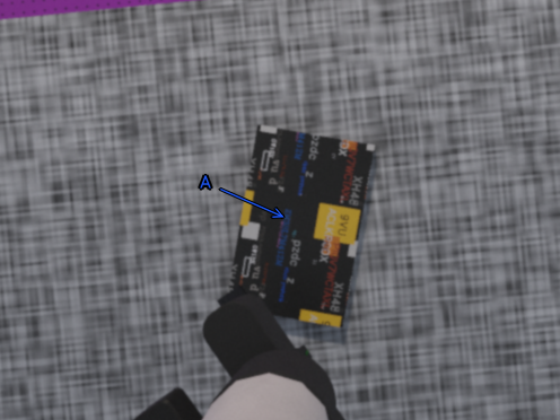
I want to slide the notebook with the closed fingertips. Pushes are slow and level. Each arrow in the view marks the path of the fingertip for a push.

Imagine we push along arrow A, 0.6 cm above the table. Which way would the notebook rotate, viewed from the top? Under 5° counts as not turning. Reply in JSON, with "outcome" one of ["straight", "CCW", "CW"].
{"outcome": "straight"}
